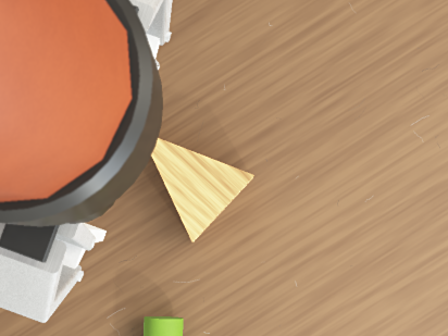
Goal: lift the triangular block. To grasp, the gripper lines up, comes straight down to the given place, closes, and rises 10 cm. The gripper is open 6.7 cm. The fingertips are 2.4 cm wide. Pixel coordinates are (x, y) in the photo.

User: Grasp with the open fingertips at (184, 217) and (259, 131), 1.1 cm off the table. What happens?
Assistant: A finger hits the triangular block on the way in.
